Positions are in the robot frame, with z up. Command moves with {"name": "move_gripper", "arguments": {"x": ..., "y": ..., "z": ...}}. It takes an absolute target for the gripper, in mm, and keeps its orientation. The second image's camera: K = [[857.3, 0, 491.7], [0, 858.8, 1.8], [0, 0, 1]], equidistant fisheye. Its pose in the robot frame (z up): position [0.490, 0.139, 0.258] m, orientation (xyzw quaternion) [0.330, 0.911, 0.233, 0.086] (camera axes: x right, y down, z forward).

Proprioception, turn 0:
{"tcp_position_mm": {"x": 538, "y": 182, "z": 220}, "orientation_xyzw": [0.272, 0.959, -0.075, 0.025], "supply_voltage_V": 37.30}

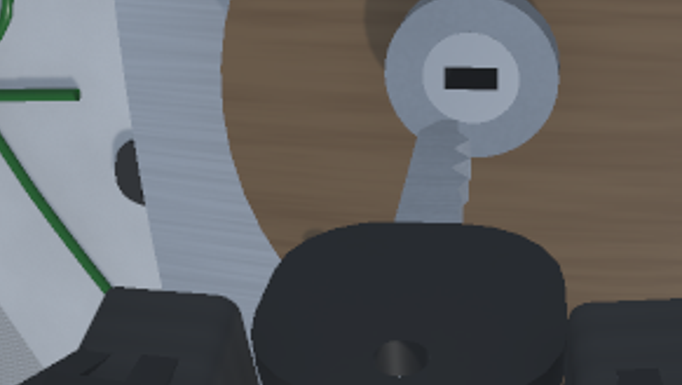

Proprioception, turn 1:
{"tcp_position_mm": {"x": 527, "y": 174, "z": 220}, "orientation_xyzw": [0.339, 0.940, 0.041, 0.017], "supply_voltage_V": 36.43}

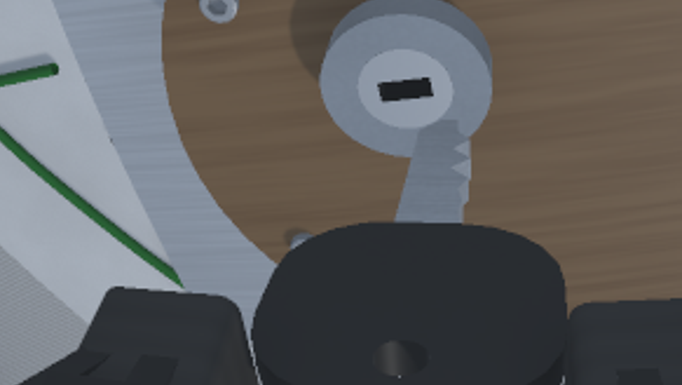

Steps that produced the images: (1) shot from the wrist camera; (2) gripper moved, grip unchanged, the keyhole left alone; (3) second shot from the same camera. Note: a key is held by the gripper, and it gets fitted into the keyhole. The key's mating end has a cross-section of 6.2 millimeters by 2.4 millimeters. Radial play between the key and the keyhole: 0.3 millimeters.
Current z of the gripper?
220
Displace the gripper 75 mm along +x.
{"name": "move_gripper", "arguments": {"x": 602, "y": 174, "z": 220}}
